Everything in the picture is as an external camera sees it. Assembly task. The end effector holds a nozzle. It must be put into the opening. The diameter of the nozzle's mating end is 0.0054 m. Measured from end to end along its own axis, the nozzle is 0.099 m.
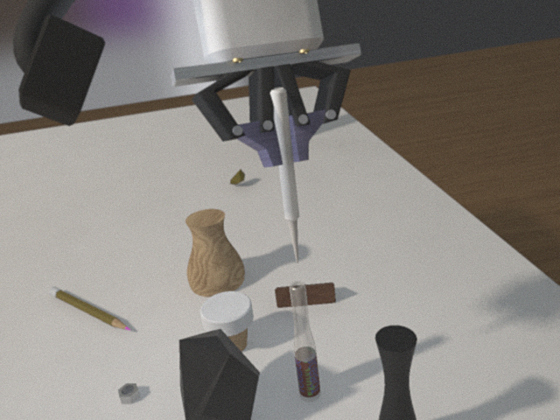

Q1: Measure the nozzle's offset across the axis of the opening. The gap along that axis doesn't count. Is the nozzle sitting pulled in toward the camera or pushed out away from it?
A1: Pulled in toward the camera, 8 mm.

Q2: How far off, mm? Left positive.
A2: -2 mm
